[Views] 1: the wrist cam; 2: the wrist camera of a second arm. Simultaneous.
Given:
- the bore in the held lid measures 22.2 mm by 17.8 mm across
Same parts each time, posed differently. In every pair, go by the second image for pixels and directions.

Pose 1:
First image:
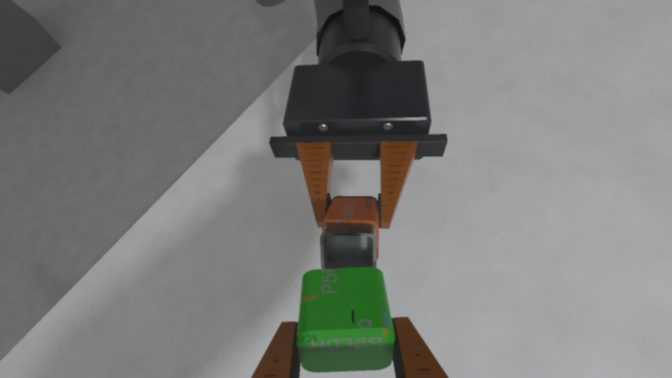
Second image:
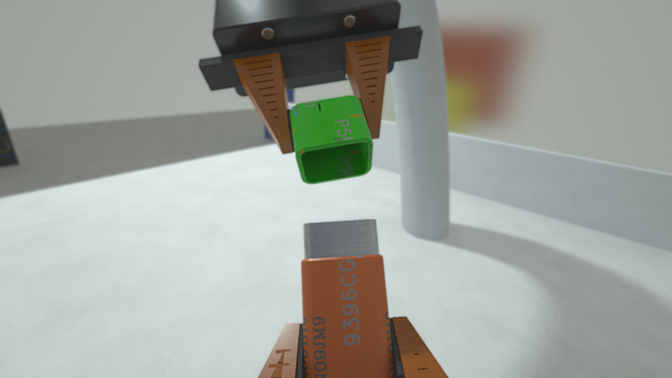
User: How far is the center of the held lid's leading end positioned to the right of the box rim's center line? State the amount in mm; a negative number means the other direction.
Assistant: 0.0
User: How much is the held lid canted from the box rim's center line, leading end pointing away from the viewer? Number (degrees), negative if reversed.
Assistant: -18
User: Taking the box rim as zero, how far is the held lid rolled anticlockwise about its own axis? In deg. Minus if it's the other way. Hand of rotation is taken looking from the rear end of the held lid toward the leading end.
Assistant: 0
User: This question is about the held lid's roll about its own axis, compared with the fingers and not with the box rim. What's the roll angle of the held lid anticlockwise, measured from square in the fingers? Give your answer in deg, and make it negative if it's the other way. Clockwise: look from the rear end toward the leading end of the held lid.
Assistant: 0
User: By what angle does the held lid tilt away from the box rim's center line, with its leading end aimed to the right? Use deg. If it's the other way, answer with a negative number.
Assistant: 7
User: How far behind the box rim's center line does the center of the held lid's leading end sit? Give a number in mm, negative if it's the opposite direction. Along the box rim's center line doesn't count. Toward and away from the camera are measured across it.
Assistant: 1.9
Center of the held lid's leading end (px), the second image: (335, 163)
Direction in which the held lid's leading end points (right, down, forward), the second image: [0.17, 0.83, -0.53]

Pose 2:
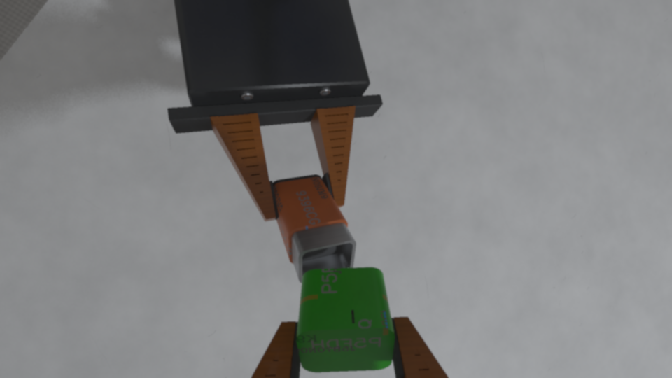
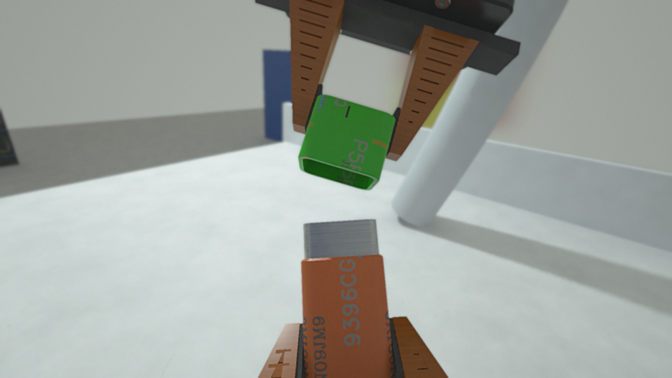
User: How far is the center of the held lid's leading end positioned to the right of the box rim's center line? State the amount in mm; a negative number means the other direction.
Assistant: 0.1
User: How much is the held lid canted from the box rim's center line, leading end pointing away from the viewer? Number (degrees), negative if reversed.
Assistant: 1
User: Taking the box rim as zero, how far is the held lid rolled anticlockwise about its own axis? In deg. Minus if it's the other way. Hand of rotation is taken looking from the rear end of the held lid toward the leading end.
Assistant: 6
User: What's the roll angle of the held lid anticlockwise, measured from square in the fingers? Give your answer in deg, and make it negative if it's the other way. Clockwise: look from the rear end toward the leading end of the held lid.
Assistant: 0
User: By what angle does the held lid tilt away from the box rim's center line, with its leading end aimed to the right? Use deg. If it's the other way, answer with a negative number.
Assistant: -19
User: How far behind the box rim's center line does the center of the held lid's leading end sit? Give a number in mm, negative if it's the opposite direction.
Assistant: -3.4
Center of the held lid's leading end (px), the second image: (336, 175)
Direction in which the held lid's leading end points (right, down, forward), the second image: [-0.27, 0.94, -0.21]
